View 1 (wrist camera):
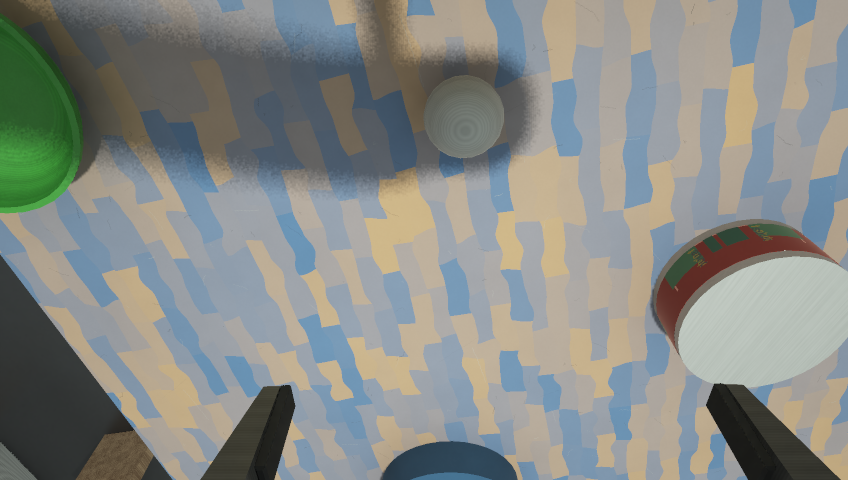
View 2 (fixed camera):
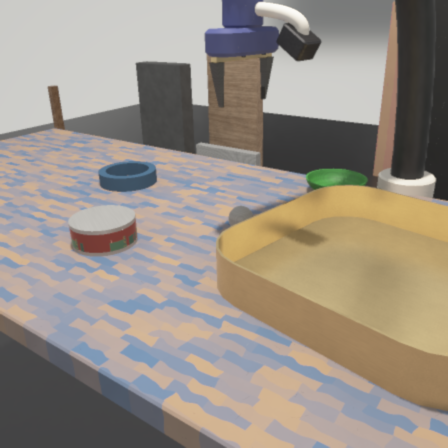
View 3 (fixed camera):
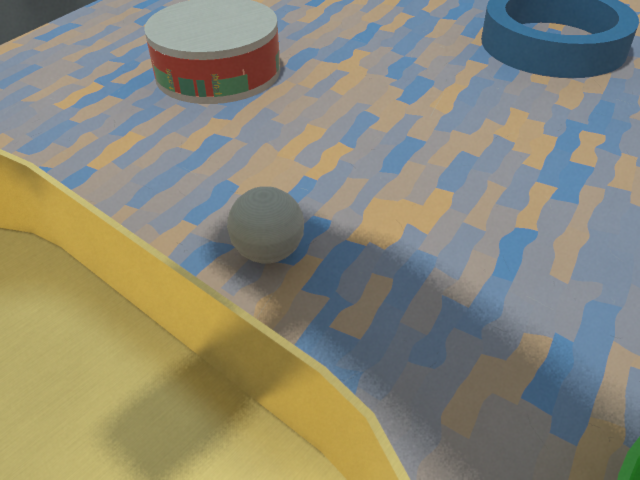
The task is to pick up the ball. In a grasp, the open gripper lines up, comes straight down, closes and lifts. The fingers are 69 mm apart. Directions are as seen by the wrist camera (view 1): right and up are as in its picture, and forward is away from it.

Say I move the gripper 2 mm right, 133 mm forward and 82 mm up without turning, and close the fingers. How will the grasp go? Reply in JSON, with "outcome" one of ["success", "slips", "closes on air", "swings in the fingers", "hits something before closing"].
{"outcome": "success"}

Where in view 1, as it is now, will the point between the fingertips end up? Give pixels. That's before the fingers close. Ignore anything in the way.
(458, 108)

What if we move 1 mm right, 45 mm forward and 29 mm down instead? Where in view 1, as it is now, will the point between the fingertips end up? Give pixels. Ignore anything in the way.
(477, 454)

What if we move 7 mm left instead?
(455, 394)

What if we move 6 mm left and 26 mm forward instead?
(455, 359)

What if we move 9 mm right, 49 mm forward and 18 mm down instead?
(506, 407)

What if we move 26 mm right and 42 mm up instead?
(654, 139)
